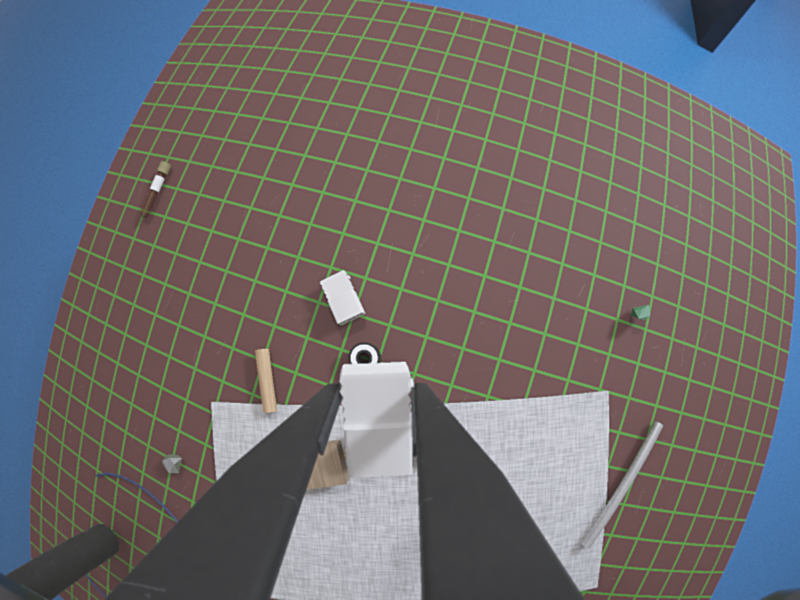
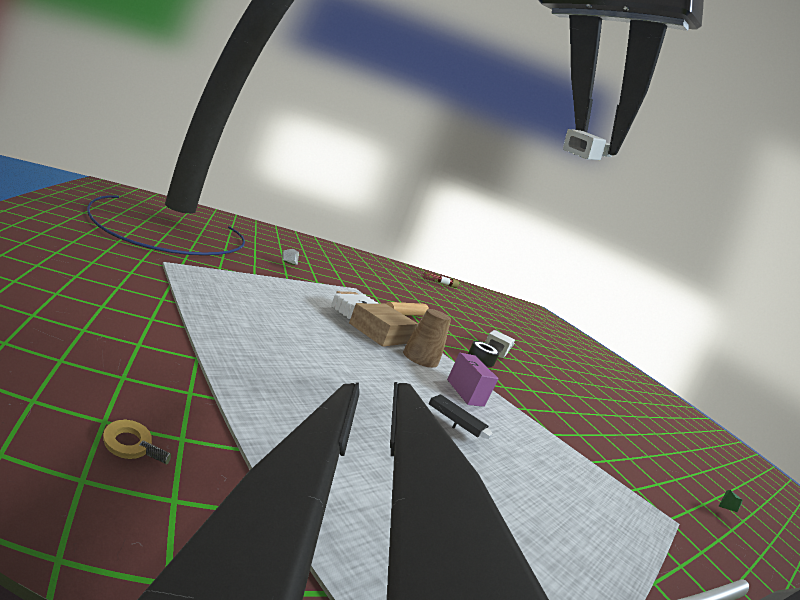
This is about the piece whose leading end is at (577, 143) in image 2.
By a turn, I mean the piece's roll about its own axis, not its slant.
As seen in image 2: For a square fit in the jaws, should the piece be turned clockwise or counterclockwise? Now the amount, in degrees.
counterclockwise, 5 deg
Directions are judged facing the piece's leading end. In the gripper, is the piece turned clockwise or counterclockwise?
clockwise
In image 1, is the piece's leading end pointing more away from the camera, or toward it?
away
